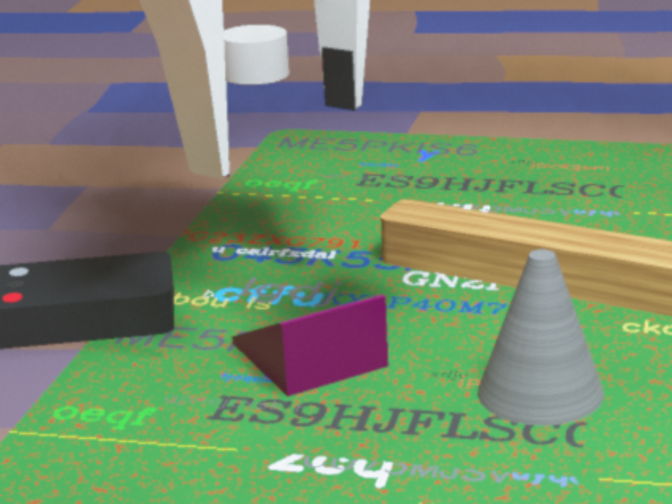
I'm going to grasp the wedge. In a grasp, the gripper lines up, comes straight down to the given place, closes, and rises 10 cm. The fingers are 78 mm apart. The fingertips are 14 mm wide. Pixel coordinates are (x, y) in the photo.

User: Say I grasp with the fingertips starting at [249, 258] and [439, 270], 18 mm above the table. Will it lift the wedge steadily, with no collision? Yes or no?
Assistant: No
